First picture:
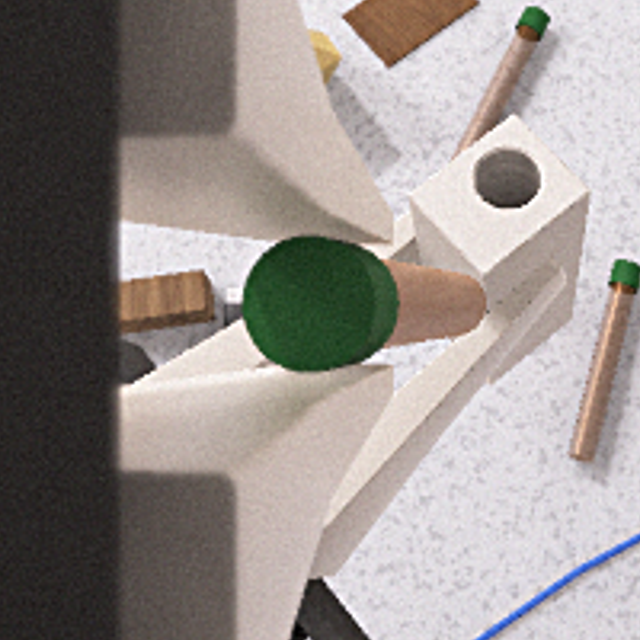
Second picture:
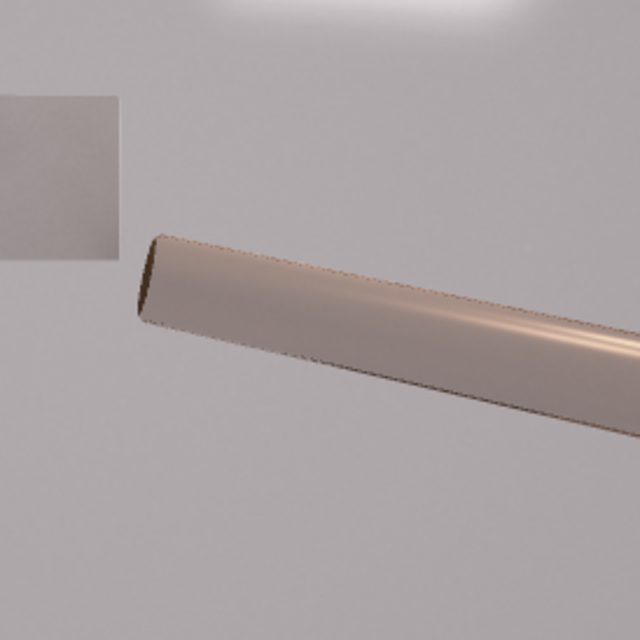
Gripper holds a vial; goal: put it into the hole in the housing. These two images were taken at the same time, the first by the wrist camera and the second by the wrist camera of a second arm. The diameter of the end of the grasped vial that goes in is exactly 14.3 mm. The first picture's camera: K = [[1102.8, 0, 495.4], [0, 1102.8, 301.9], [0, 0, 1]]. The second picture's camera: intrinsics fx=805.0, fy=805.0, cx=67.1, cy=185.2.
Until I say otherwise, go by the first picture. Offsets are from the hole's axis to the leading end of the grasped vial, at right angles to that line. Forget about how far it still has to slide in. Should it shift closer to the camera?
No
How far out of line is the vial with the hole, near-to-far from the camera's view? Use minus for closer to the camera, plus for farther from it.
-32.0 mm
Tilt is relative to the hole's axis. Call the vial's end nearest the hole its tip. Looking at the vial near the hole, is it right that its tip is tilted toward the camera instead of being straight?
No
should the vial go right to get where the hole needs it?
yes
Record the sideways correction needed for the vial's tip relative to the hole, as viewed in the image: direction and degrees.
Left, 8°
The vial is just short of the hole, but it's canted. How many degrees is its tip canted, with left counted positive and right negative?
-8°
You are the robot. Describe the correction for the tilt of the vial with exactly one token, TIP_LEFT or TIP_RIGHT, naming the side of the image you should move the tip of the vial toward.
TIP_LEFT
